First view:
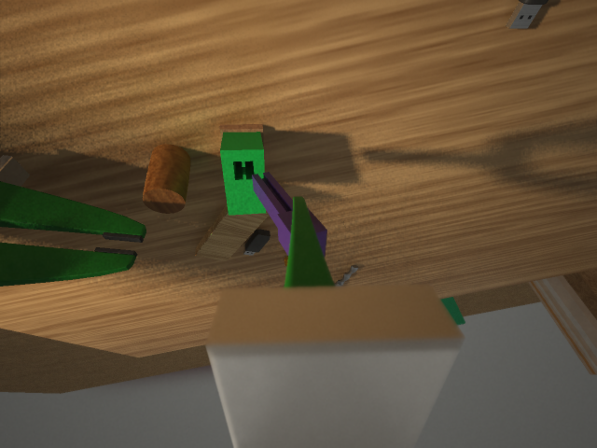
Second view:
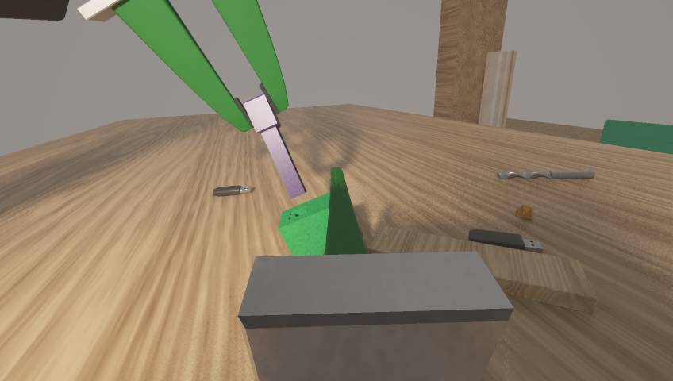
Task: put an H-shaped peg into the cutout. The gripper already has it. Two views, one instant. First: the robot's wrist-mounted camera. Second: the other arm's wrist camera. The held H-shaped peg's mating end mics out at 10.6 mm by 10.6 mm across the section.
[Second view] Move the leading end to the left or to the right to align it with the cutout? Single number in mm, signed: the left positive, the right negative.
+6.0
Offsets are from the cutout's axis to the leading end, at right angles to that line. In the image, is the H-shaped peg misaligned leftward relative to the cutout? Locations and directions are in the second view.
No
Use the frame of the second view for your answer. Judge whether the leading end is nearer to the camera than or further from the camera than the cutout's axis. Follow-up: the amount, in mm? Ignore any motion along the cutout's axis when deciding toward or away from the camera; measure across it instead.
8.8 mm further
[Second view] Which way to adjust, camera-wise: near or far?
Near.
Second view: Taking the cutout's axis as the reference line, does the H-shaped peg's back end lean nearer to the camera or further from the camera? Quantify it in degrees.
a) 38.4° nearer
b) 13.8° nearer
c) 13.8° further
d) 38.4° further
c
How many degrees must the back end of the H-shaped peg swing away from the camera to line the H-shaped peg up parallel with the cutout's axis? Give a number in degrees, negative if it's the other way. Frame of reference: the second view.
-13.8
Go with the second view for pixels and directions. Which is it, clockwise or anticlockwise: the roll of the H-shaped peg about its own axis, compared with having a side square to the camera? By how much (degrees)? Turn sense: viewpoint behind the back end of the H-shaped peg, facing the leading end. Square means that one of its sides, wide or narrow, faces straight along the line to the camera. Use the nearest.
Unclear from this view: probably between 16.0° clockwise and 15.0° anticlockwise. A closer look or another angle would help.
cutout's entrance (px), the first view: (244, 170)
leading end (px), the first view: (261, 181)
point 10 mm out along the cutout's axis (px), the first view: (244, 177)
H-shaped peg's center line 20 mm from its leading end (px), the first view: (272, 196)
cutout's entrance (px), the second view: (297, 212)
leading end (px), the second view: (299, 195)
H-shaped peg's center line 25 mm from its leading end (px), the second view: (284, 161)
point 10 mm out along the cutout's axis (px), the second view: (291, 199)
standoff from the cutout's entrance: 7.5 mm
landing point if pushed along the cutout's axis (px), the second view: (303, 204)
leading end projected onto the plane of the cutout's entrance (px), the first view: (260, 176)
